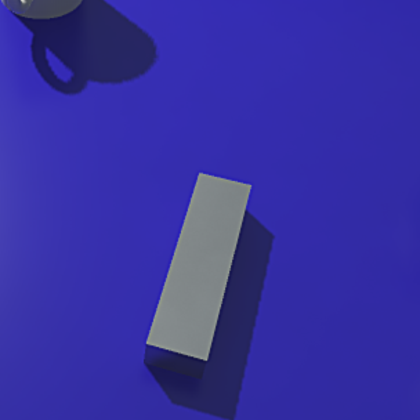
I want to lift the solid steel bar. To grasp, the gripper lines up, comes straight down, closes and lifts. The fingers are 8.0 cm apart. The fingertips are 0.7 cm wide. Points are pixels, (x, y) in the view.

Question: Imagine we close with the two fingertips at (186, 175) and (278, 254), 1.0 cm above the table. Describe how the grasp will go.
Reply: It swings in the fingers, since they grip too far from its center of mass.
